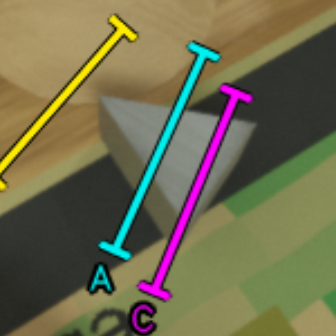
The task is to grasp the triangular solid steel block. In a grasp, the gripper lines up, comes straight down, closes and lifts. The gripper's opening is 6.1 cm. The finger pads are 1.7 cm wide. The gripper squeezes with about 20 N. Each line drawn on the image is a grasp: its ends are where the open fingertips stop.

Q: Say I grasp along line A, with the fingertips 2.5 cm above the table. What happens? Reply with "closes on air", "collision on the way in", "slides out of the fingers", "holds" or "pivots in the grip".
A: holds
